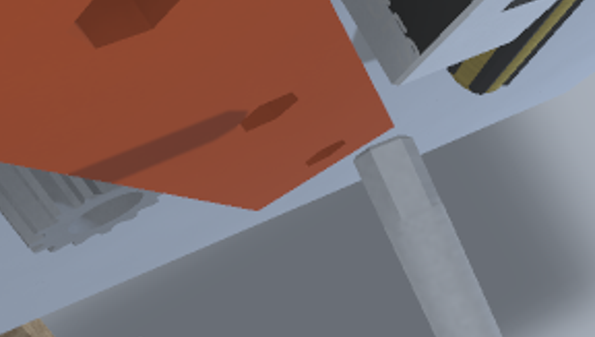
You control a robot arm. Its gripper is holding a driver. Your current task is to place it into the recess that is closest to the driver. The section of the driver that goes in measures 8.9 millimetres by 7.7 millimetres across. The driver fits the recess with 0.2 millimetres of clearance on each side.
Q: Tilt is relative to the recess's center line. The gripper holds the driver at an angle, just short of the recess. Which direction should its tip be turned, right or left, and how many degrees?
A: Left, 7.6 degrees

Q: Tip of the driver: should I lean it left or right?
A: Left.

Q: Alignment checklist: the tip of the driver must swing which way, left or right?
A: left

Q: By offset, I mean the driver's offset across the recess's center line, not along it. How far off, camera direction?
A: 4 mm too far from the camera.

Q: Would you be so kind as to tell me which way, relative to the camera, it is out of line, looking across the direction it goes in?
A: Away from the camera

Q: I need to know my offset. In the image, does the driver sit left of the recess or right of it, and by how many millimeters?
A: Right of it, 10 mm
